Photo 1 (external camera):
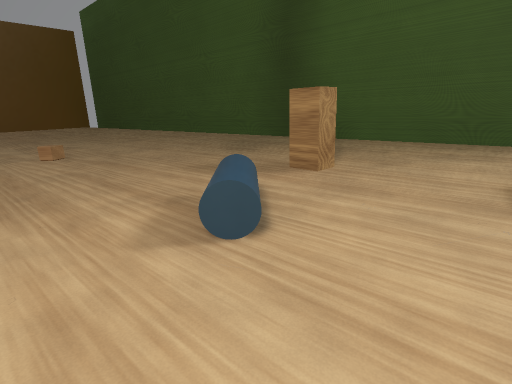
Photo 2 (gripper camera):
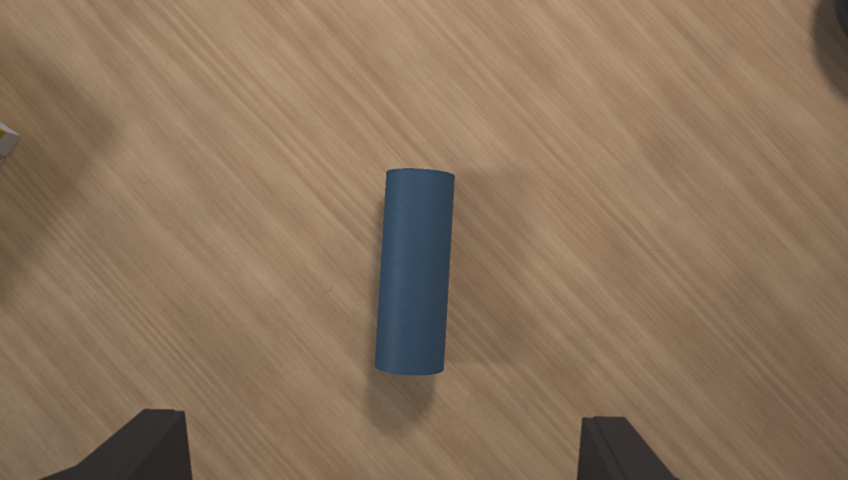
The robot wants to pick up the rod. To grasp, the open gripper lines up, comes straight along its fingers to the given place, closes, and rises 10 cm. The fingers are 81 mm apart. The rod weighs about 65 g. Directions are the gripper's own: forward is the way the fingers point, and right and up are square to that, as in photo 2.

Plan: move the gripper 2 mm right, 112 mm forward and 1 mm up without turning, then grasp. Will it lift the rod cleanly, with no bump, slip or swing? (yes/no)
no
